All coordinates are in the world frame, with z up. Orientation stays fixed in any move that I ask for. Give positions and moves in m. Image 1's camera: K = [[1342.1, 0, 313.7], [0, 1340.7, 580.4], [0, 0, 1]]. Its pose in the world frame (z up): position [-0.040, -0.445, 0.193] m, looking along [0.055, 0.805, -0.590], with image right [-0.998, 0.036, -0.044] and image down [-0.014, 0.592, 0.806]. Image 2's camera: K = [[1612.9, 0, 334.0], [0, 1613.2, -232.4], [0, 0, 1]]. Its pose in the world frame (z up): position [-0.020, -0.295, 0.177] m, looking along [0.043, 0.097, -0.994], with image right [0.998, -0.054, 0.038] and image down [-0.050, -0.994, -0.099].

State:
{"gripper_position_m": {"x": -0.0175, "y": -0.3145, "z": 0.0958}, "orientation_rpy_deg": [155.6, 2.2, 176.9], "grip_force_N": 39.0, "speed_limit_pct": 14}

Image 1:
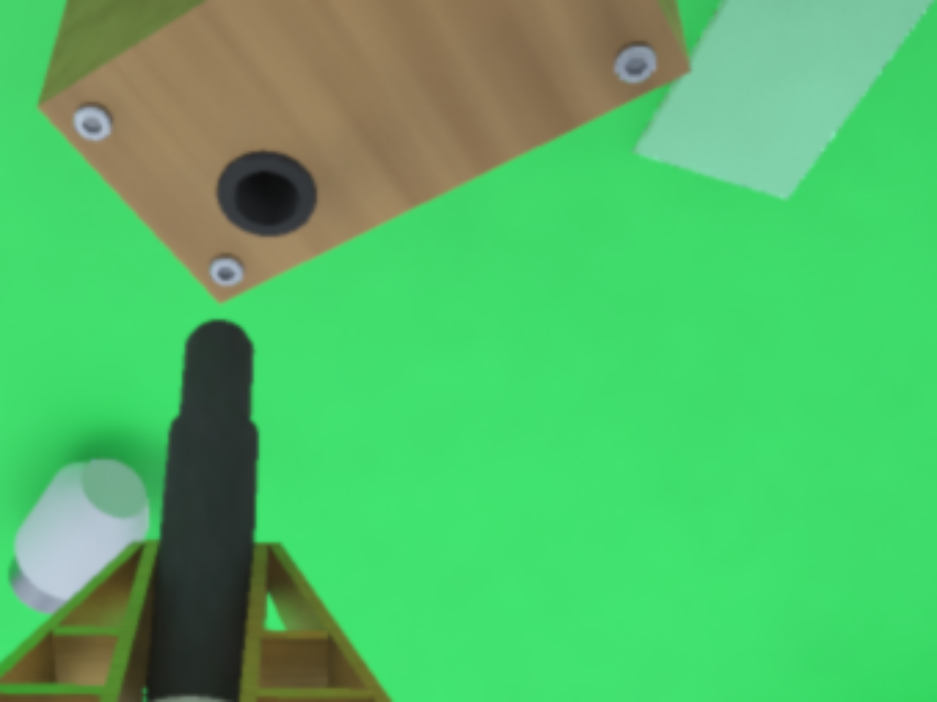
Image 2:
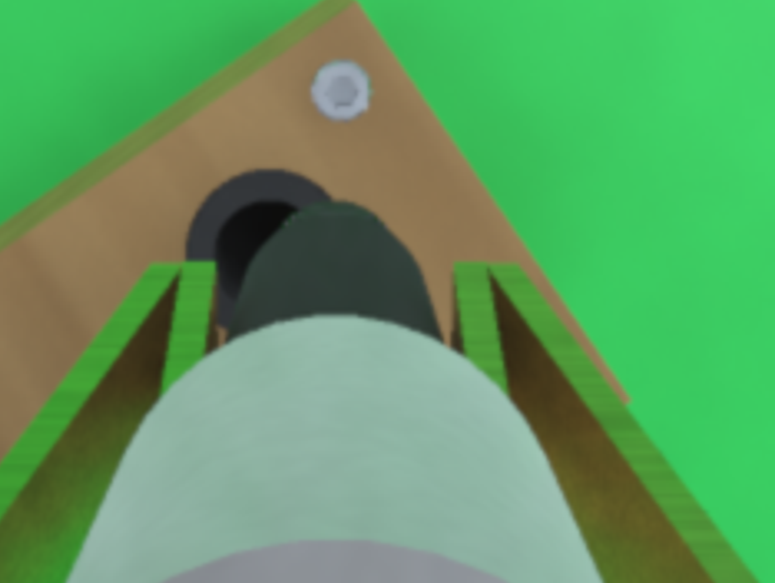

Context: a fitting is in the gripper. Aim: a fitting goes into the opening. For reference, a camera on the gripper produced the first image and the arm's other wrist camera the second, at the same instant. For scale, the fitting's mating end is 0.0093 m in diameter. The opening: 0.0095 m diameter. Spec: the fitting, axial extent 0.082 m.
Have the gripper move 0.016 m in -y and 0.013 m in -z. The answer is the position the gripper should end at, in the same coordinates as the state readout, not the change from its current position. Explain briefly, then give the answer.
Now at {"x": -0.0175, "y": -0.3145, "z": 0.0958}
Move by {"x": 0.0000, "y": -0.0160, "z": -0.0130}
x: -0.0175 + 0.0000 = -0.0175
y: -0.3145 - 0.0160 = -0.3305
z: 0.0958 - 0.0130 = 0.0828
Final answer: {"x": -0.0175, "y": -0.3305, "z": 0.0828}
